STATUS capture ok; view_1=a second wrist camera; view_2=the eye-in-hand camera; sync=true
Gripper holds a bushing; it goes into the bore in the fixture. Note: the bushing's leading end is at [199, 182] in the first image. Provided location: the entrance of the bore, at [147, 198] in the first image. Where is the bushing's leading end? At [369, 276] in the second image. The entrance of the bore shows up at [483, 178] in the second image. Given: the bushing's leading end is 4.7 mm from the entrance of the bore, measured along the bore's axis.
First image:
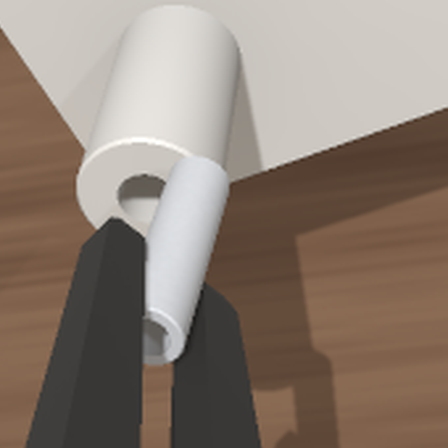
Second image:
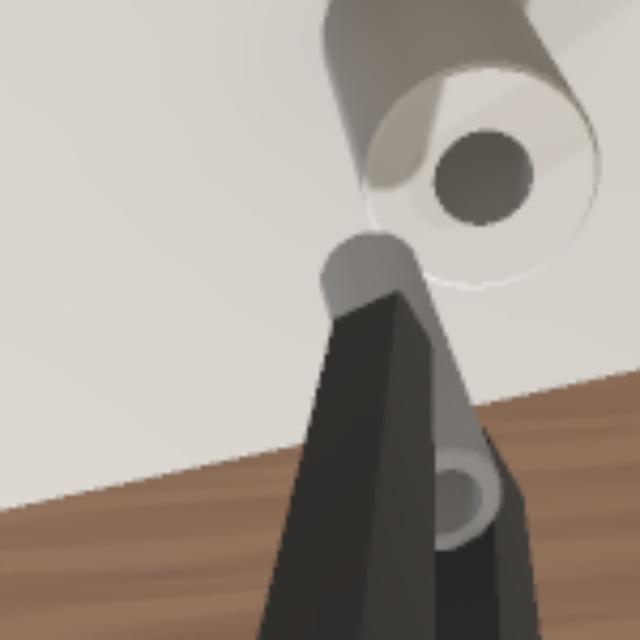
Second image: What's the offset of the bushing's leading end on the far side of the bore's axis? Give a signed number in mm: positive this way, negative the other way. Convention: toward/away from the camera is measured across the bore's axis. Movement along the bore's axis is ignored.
1.4
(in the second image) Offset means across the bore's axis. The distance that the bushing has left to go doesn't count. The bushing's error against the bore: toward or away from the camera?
Away
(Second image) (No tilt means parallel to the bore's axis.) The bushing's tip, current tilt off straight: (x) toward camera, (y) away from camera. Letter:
x
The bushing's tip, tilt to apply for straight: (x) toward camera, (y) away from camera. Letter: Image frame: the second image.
y
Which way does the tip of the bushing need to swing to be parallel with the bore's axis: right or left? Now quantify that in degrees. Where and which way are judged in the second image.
right, 1 deg
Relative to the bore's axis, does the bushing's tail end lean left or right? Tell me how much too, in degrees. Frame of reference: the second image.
right, 1 deg
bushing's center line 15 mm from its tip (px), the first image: [168, 276]
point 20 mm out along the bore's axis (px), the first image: [116, 335]
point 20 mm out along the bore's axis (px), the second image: [545, 318]
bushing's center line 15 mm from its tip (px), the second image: [415, 412]
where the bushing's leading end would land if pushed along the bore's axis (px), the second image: [360, 244]
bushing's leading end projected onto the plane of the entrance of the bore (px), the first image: [204, 154]
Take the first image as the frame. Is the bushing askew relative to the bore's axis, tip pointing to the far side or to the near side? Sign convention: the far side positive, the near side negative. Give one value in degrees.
3
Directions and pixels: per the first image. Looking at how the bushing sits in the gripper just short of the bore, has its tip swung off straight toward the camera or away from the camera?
Its tip has swung 3° away from the camera.
